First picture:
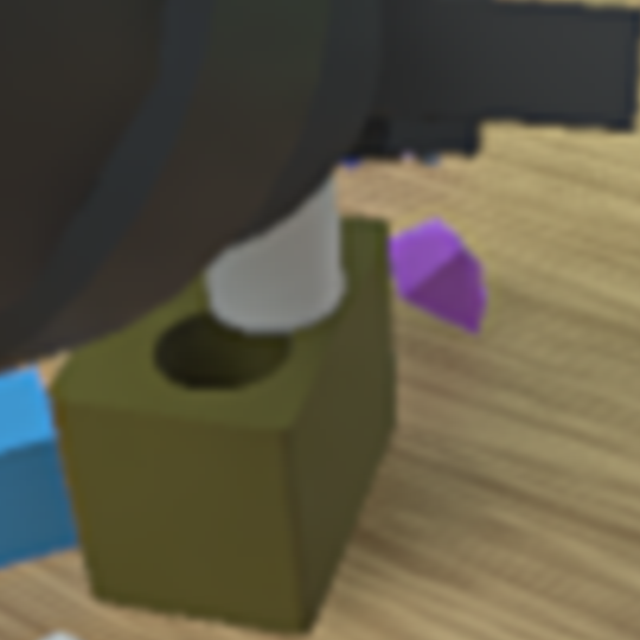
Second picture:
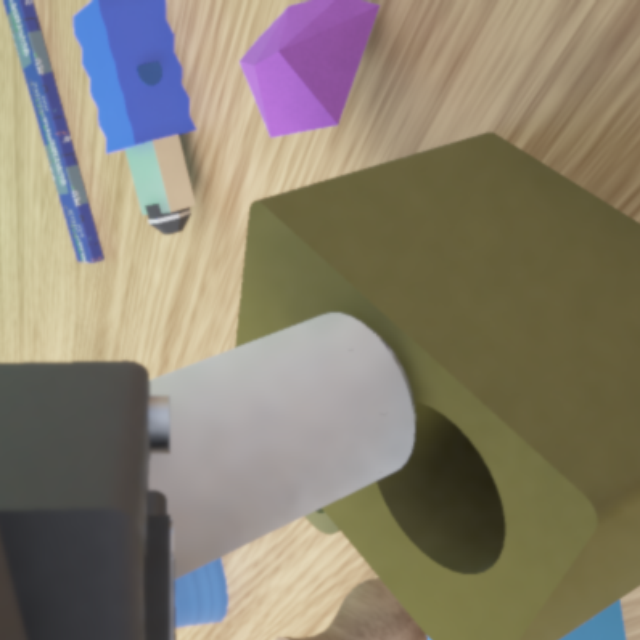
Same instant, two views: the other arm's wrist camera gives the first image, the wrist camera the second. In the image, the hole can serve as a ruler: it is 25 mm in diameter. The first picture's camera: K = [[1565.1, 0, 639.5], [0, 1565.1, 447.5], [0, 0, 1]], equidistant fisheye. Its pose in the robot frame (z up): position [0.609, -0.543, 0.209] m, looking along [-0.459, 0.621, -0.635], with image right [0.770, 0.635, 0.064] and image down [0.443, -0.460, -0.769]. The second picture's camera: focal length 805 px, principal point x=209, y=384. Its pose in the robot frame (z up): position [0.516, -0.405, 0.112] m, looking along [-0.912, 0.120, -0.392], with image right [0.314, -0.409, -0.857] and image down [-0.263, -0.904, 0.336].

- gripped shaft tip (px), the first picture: x=276, y=301
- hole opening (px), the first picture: x=222, y=347
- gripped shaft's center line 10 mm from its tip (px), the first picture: x=272, y=254
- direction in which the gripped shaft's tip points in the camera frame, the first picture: [-0.06, 0.77, 0.64]
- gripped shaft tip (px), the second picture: x=365, y=389
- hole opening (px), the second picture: x=431, y=487
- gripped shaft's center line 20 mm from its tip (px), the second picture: x=246, y=441
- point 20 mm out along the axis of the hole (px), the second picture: x=310, y=549
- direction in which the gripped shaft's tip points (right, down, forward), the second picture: [0.86, -0.34, 0.39]
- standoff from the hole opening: 0 mm
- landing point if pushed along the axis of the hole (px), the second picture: x=366, y=389
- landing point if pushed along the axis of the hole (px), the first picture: x=276, y=302
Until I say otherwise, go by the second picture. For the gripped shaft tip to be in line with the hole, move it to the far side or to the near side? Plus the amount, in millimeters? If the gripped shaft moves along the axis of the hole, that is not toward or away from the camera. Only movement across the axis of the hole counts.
3 mm to the near side
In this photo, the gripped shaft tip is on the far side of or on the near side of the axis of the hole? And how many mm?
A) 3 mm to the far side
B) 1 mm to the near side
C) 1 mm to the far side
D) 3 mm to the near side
A
